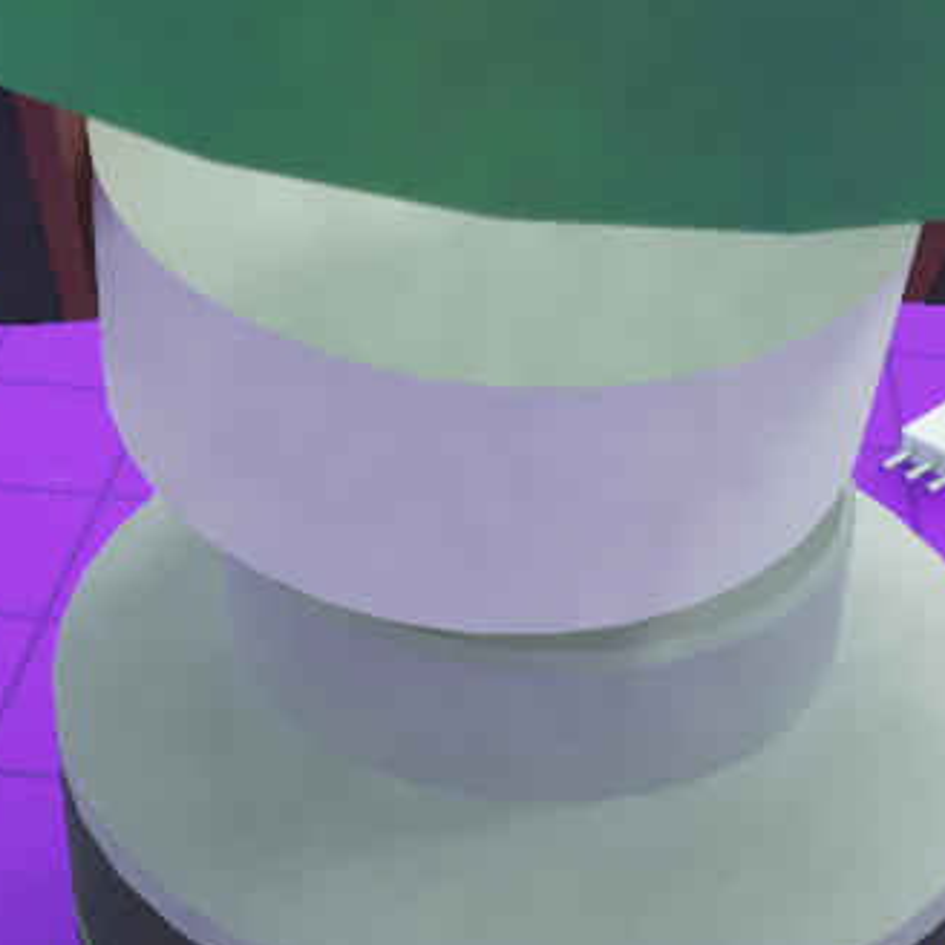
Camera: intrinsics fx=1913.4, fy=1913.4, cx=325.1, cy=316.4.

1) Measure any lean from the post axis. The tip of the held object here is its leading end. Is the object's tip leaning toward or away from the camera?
It's leaning away from the camera.
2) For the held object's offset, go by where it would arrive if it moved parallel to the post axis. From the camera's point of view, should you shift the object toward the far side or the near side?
The far side
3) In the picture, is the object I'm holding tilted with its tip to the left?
Yes
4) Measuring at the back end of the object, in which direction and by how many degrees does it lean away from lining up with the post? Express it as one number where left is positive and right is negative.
-3°
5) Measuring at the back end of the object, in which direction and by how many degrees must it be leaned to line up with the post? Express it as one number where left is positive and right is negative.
+3°
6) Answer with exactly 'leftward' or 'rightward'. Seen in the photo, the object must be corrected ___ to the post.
rightward
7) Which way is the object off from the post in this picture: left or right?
left
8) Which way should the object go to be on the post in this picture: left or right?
right
